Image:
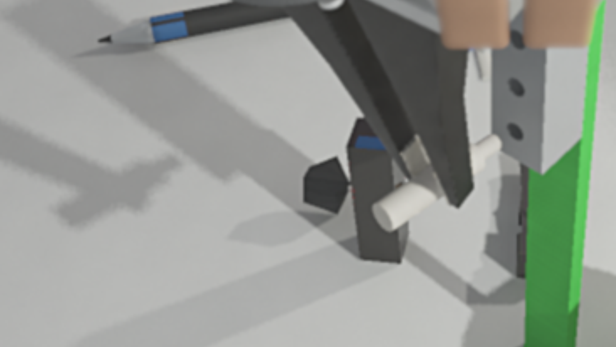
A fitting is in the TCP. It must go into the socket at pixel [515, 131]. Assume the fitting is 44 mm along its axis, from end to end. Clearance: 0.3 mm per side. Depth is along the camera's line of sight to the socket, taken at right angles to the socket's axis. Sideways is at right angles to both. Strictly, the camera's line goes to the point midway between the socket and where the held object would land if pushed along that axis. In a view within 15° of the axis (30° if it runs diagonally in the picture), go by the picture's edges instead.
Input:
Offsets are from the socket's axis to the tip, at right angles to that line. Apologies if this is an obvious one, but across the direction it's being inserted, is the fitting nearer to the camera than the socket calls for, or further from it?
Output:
further

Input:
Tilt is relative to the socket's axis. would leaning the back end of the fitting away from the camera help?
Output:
no

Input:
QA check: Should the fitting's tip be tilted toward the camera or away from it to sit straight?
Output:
The tip should be tilted 3.1° away from the camera.

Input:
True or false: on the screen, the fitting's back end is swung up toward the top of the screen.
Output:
True
